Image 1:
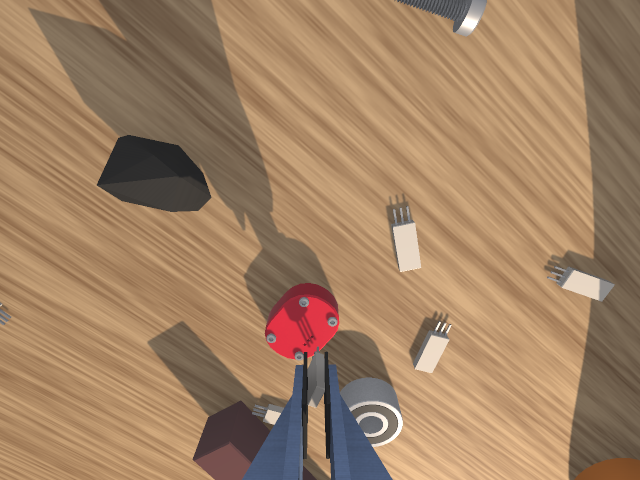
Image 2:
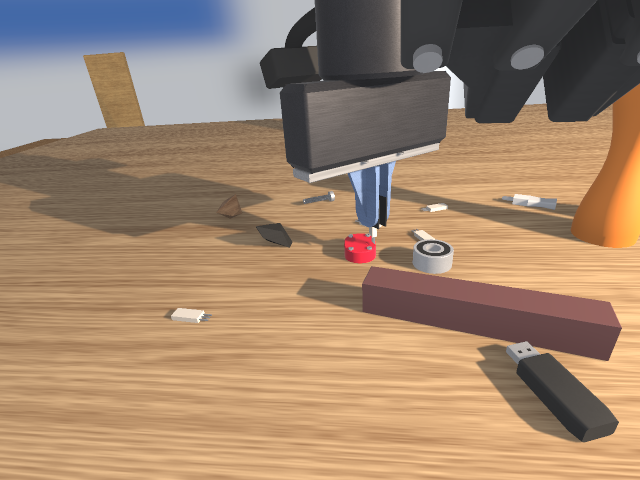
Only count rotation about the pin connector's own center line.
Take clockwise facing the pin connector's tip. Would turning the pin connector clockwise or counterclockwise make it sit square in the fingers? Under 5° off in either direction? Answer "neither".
Clockwise
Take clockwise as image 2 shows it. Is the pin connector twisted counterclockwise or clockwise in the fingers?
Clockwise
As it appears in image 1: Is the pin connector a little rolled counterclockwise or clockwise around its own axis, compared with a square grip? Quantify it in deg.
Clockwise, 24°
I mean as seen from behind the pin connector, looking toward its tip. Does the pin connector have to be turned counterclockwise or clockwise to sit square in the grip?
Counterclockwise
